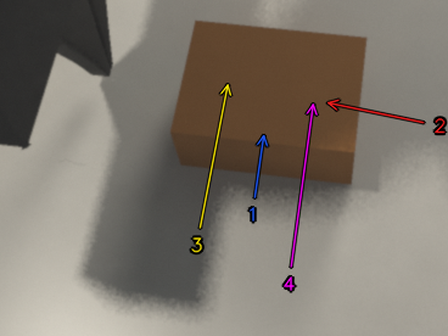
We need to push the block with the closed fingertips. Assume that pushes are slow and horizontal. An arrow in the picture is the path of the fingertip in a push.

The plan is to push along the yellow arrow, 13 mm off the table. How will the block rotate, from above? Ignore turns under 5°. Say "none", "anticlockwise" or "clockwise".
clockwise
